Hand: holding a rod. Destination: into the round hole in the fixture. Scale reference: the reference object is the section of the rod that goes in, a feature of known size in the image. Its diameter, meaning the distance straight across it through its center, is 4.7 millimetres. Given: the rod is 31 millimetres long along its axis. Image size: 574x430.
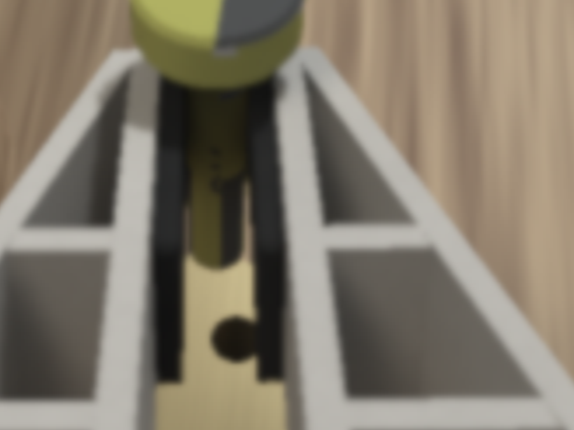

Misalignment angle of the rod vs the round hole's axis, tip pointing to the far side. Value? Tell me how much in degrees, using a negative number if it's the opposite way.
-6

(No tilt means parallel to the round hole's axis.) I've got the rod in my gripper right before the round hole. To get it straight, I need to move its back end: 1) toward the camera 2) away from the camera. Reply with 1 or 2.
1

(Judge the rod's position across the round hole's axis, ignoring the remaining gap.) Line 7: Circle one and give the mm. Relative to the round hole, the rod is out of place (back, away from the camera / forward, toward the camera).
Forward, toward the camera, 1.0 mm

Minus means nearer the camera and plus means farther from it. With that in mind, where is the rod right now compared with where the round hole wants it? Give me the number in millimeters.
-1.0 mm

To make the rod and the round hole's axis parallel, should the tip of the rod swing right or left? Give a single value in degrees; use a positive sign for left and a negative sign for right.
0

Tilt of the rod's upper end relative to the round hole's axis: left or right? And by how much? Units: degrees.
0°

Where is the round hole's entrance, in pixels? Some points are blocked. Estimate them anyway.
(236, 339)

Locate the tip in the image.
(216, 247)

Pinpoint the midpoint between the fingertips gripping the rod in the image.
(216, 112)

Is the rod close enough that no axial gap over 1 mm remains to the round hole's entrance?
No

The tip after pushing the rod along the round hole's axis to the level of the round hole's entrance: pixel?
(218, 348)

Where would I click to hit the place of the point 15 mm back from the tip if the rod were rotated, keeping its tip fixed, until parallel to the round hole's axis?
(215, 149)
